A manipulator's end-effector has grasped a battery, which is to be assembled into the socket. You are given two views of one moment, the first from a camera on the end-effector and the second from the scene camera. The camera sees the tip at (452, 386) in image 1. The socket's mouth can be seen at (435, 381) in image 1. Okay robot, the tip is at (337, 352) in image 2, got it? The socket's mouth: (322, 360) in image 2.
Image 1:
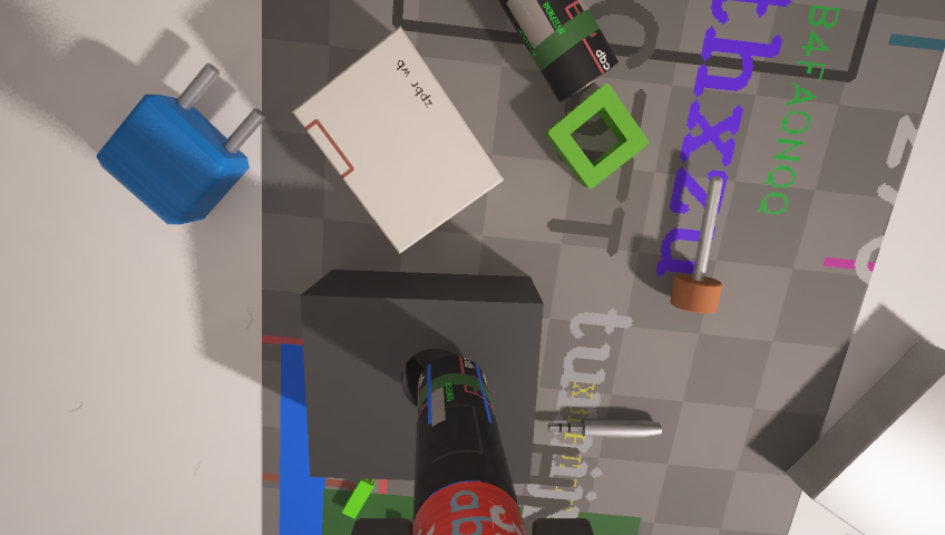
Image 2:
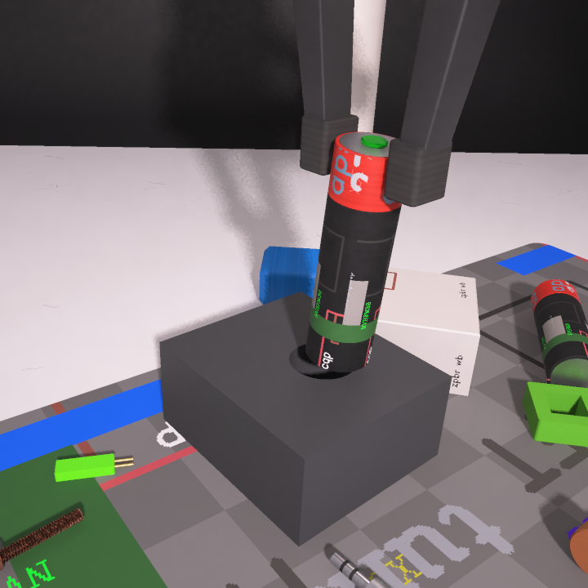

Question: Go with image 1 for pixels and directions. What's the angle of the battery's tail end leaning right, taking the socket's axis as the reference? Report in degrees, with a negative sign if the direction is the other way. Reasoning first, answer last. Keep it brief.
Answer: Tip at (452, 386)
50 mm back along its center line: (465, 509)
If it were straight, that would be at (441, 508)
The difference has a component of 24.4 px right
At about 4.96 px/mm, that's 24.4 / 4.96 = 4.9 mm
Its tail end leans asin(4.9 / 50) = 6° that way, so its tip points left
Final answer: +6
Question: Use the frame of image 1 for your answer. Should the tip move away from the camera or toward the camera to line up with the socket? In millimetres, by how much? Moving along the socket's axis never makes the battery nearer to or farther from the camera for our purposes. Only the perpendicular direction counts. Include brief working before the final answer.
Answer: Image 1: tip at (452, 386), socket at (435, 381)
Image 2: tip at (337, 352), socket at (322, 360)
Let g be the gap along the axis, d the offset away from image 1's camera, and s the offset to the right in image 1
s ≈ 5.3 mm
In image 1 it looks 0.9 mm out along the axis: 0.47 g + 0.88 d - 0.03 s = 0.9
In image 2 it looks 2.7 mm out along the axis: 0.84 g - 0.35 d - 0.41 s = 2.7
Solving: g = 5.2 mm, d = -1.6 mm
Final answer: 1.6 mm away
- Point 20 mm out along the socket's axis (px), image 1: (430, 415)
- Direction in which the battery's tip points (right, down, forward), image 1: [-0.10, -0.24, 0.97]
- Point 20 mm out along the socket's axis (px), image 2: (326, 307)
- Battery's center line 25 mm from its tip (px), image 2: (349, 287)
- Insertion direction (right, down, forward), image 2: [-0.05, 0.89, 0.46]
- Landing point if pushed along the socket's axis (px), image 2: (336, 366)
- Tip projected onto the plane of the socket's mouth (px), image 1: (452, 378)
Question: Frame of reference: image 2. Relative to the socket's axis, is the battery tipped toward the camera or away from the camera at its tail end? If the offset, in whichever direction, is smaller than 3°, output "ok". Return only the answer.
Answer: Toward
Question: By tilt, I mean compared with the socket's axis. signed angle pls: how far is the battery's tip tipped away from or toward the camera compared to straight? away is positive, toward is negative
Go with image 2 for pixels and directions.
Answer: +4°
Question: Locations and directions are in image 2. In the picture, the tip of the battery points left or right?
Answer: left
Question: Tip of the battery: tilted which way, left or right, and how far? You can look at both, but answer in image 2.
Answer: 4° to the left
